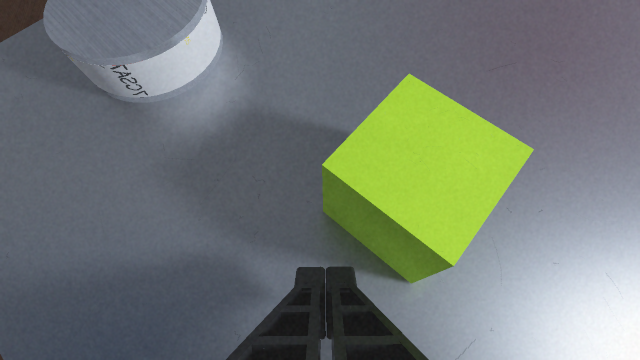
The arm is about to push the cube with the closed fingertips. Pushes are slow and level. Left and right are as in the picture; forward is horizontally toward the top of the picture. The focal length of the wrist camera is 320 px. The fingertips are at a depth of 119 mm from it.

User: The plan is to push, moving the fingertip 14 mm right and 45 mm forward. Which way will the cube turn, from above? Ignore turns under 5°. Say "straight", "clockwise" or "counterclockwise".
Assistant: clockwise

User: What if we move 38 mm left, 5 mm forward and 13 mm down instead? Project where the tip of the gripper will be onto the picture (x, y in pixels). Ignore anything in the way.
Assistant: (234, 278)

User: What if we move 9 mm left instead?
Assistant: (300, 289)
